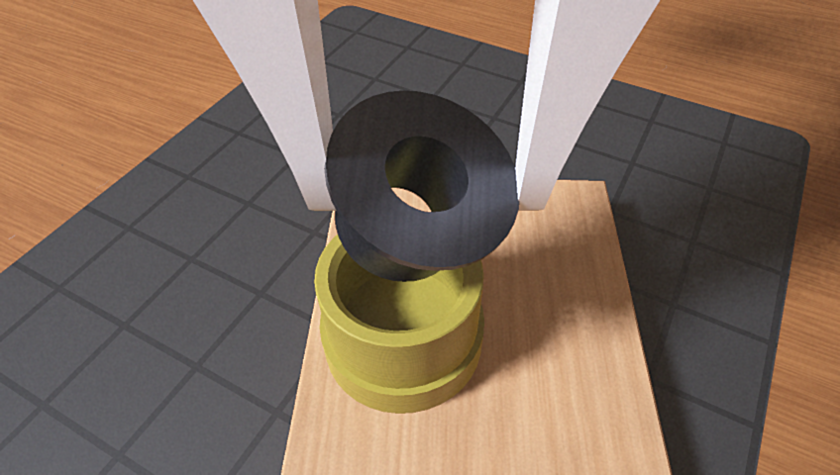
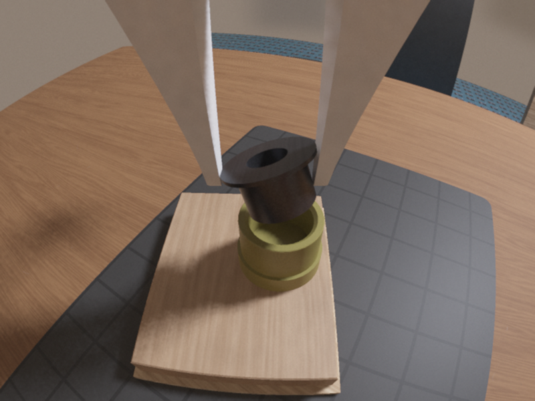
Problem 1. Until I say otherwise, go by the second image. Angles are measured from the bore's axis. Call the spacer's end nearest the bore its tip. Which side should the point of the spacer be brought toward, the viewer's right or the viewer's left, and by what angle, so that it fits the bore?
The viewer's left, 19°
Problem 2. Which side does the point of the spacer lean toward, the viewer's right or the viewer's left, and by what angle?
The viewer's right, 19°
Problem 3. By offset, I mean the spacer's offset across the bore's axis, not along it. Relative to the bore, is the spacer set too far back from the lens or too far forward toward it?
Too far forward toward the lens, 5.0 mm.
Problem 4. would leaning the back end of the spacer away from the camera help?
no
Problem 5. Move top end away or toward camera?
toward
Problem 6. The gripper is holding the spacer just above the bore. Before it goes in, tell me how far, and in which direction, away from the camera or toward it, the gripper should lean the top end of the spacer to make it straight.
13 degrees, toward the camera
